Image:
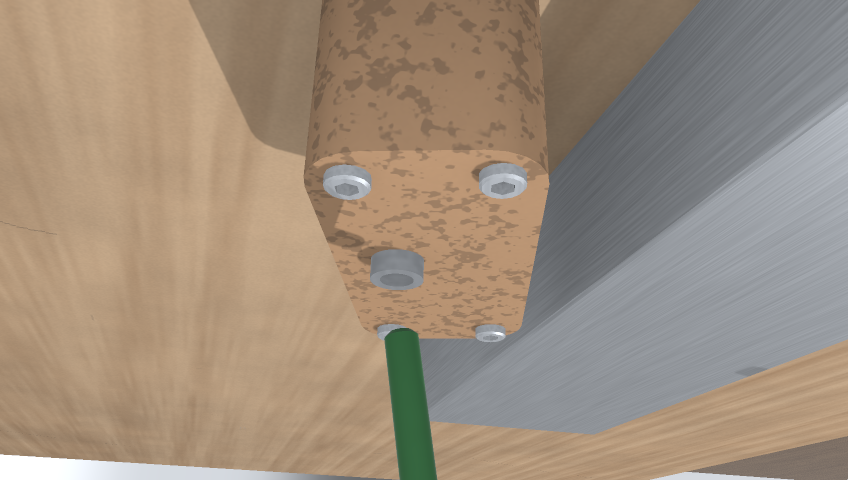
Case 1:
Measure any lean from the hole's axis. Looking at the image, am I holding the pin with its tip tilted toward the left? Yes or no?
Yes
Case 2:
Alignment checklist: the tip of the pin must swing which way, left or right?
right
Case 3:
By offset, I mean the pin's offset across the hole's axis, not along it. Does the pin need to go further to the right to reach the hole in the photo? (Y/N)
N
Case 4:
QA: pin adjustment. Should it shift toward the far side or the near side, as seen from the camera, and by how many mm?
Far side, 2.3 mm
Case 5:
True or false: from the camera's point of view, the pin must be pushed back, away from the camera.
True
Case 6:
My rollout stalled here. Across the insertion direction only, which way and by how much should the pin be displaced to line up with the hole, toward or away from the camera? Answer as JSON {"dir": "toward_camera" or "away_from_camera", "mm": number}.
{"dir": "away_from_camera", "mm": 2.3}
